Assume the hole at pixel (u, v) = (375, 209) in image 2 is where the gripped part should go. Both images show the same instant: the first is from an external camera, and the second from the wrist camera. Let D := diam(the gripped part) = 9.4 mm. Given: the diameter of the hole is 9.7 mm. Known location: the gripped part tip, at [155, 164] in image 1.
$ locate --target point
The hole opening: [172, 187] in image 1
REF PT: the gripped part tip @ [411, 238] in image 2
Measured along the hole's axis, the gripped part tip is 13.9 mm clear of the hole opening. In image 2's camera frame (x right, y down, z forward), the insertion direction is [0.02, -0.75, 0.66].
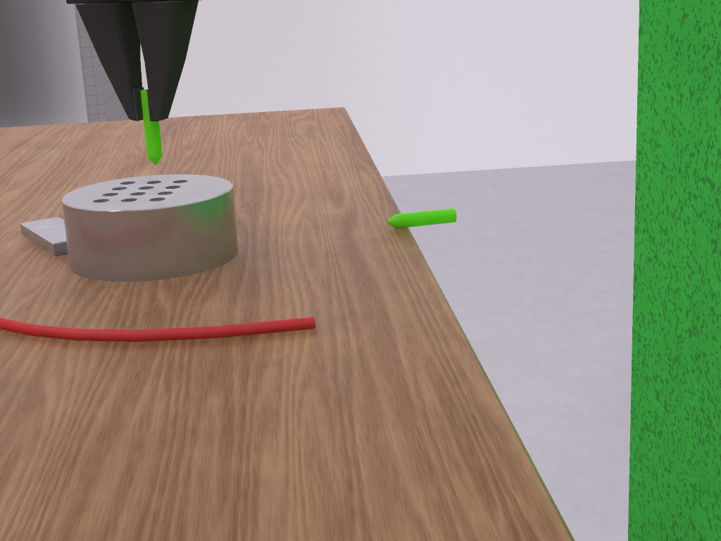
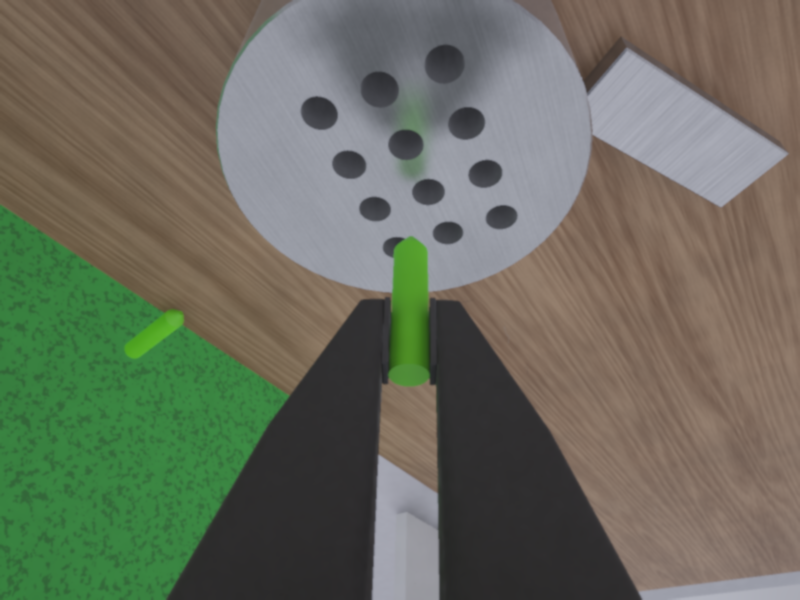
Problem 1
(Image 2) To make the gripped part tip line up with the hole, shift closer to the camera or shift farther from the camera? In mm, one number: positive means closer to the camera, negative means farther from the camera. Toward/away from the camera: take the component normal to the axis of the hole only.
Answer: -2

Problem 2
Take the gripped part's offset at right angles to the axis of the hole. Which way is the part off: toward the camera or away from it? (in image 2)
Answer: Toward the camera, 2 mm.

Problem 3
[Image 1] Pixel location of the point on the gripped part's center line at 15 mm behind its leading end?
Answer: [153, 140]

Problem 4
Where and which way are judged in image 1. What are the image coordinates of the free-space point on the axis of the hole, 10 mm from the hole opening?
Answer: [171, 171]

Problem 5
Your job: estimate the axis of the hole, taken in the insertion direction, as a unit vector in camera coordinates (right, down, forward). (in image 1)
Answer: [0.05, 0.96, 0.28]

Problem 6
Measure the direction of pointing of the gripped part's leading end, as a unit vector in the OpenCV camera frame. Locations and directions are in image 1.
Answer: [0.05, 0.96, 0.28]

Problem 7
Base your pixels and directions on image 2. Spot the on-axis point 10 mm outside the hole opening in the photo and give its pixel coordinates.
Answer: [373, 231]

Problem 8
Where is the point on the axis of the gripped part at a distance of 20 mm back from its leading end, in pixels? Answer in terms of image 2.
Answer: [410, 291]

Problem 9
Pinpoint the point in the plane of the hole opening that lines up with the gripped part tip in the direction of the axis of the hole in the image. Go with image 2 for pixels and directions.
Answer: [411, 207]

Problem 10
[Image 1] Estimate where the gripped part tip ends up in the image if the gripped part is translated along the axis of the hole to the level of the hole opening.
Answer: [157, 186]

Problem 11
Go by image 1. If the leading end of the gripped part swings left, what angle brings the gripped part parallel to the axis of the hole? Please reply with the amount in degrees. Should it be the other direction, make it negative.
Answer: 0
